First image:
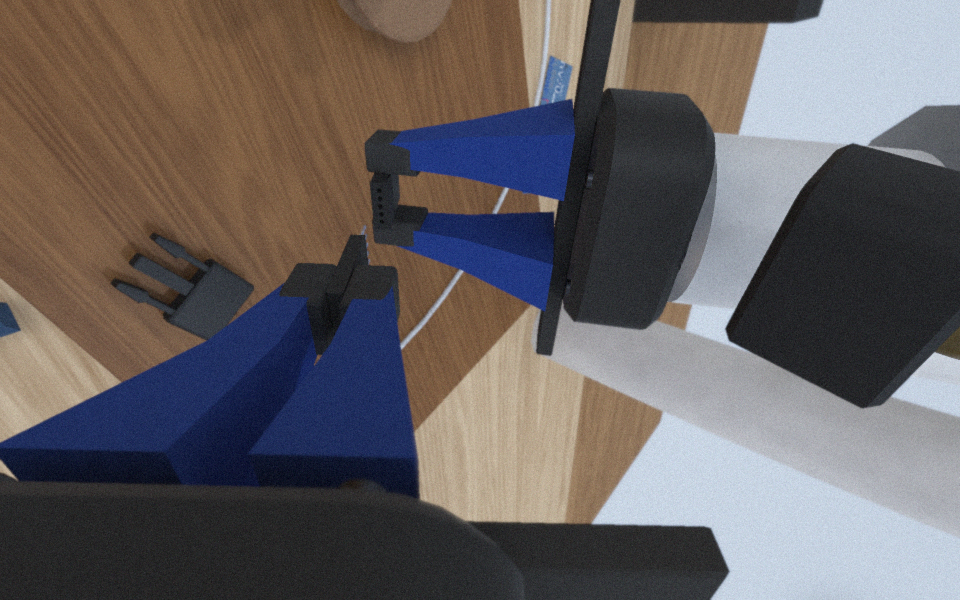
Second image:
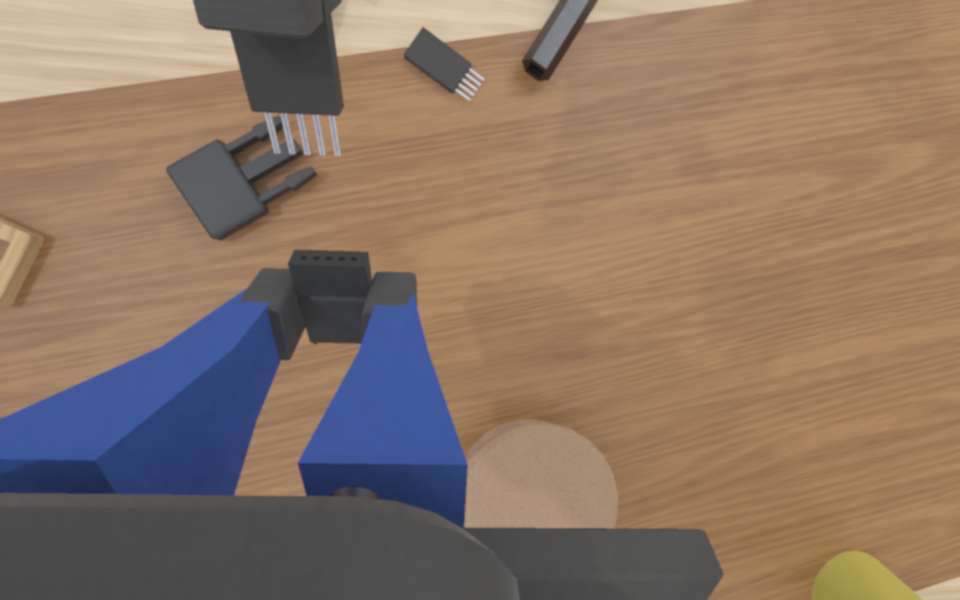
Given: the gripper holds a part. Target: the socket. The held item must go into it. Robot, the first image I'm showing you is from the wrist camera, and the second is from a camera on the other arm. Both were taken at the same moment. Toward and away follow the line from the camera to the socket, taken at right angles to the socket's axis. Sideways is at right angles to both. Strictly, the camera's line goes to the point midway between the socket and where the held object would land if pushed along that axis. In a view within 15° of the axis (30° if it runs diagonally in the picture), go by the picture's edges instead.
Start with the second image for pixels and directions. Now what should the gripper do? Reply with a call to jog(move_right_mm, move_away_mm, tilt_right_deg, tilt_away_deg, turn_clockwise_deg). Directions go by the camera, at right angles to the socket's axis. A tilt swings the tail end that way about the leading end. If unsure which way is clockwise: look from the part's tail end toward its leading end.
jog(0.0, -0.1, 0, 0, 0)
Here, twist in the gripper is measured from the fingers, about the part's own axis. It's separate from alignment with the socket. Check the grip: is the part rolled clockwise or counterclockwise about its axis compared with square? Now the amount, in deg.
0.0°
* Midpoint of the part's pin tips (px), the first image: [366, 243]
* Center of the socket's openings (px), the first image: [380, 206]
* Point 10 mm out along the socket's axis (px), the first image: [374, 222]
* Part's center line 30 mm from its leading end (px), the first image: [340, 314]
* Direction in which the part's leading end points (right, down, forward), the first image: [0.00, -0.61, 0.80]
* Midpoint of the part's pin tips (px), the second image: [307, 153]
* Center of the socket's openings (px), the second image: [328, 257]
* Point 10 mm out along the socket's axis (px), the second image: [320, 215]
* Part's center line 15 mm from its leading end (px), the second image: [288, 57]
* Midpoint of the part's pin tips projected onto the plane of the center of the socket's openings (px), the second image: [329, 257]
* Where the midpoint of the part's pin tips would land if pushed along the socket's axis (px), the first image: [379, 206]
